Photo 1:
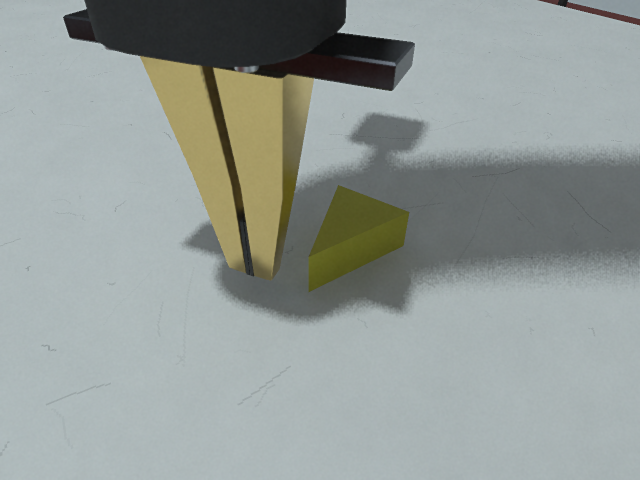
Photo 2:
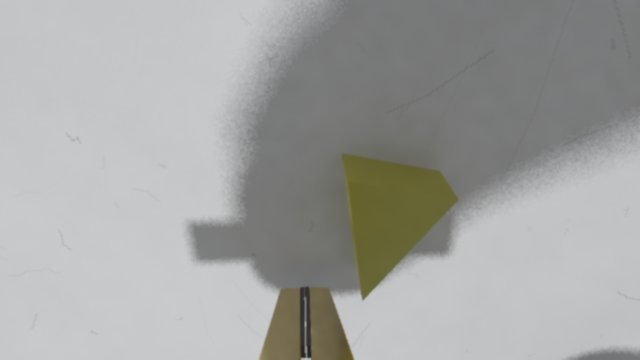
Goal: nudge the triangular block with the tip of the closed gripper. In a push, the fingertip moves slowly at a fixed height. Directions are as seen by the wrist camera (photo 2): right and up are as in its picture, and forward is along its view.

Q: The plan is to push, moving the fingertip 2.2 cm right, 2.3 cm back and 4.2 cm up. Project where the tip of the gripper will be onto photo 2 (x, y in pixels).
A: (374, 176)

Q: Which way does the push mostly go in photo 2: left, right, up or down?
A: up

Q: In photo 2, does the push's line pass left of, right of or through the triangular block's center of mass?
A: Left of it

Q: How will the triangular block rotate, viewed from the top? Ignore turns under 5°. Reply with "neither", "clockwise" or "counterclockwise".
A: clockwise
